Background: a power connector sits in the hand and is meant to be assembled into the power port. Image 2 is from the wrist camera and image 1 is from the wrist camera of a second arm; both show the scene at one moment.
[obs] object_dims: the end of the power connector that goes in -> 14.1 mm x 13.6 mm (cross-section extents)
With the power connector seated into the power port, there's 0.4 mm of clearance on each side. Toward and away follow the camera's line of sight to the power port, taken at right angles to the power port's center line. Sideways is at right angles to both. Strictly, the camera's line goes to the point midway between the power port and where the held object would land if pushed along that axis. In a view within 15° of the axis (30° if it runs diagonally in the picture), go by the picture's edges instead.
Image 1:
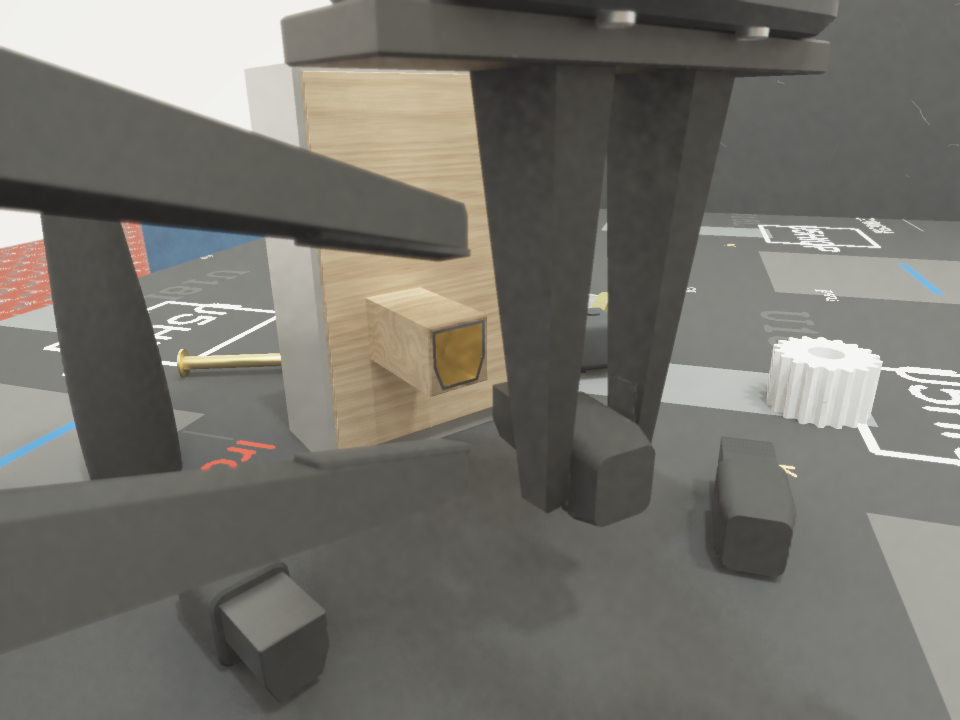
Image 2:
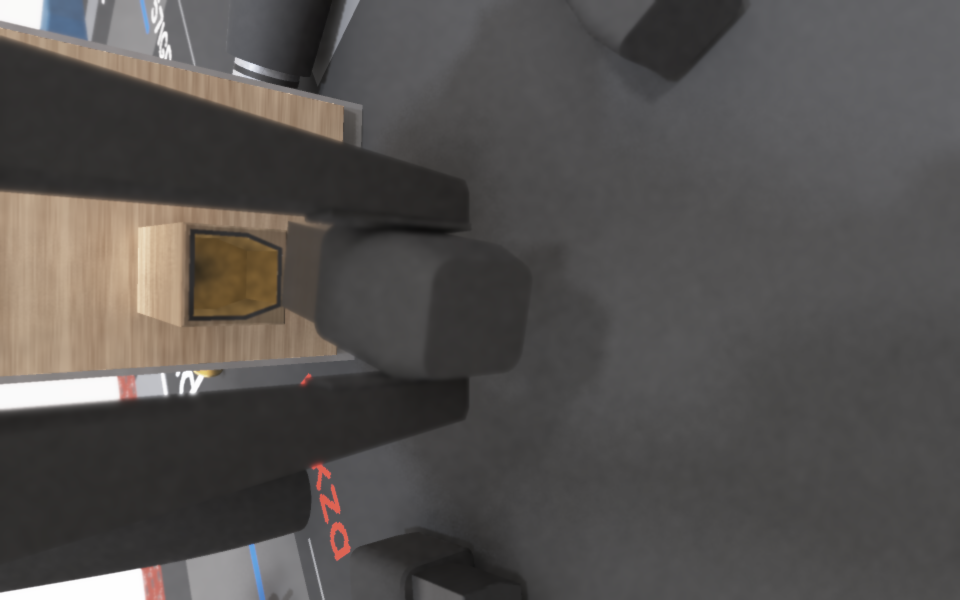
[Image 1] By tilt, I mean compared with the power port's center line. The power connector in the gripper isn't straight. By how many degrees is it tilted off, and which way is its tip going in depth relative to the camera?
6°, tip away from the camera

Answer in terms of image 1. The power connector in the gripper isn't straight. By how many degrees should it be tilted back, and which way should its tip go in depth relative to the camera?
6°, tip toward the camera

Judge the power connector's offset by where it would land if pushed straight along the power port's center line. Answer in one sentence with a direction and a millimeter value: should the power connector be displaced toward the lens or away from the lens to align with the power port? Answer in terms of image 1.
It should be displaced 6.4 mm toward the lens.

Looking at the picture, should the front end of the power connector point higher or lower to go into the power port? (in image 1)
lower

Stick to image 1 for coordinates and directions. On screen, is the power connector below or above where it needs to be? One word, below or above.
below

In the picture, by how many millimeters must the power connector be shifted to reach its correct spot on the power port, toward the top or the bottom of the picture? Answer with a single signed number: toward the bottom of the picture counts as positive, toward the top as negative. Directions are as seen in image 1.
-4.3 mm
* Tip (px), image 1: (516, 405)
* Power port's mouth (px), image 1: (459, 355)
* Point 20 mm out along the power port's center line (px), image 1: (507, 380)
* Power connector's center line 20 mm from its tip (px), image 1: (564, 440)
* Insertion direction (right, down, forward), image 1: [-0.59, -0.28, 0.76]
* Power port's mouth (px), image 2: (237, 276)
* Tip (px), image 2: (325, 265)
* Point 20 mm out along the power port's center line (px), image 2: (281, 280)
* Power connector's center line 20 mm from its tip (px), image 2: (389, 287)
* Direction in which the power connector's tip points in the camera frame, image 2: [-0.64, -0.20, 0.74]
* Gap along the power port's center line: 20.3 mm
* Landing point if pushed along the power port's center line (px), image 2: (276, 263)
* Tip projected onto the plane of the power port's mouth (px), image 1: (468, 379)

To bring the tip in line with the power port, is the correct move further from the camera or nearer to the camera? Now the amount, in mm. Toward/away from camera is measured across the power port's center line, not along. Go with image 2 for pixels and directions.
7.2 mm nearer
